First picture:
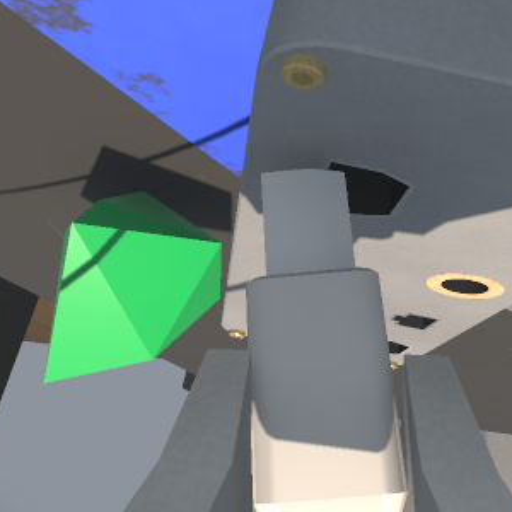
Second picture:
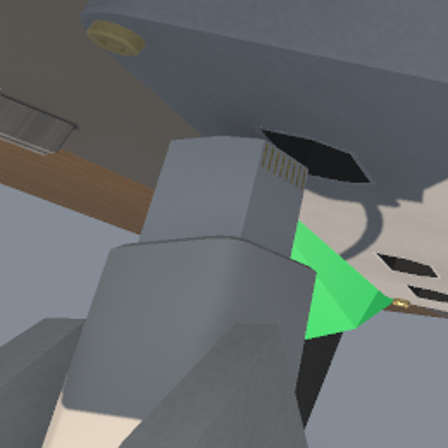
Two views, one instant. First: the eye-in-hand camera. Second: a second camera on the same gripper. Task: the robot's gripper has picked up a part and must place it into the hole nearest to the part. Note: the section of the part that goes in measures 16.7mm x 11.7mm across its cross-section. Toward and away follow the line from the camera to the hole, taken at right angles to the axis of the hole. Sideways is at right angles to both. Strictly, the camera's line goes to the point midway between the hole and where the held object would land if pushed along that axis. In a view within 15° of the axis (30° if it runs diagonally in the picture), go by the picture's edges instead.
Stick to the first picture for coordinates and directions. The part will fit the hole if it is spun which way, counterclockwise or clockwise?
clockwise
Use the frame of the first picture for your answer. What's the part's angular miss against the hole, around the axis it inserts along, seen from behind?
11 degrees counterclockwise
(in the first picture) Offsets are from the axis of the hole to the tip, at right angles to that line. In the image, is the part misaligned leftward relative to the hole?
Yes
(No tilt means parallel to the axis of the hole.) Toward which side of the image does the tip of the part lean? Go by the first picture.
Left
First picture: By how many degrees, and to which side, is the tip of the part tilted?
14° to the left
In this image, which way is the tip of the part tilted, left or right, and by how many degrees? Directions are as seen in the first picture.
Left, 14 degrees
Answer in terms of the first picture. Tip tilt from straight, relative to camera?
2° toward the camera.
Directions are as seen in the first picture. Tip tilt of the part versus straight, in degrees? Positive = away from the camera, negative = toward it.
-2°
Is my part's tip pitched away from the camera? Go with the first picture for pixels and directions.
No.
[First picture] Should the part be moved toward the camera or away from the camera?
away from the camera
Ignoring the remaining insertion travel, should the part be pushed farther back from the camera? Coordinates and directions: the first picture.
Yes.
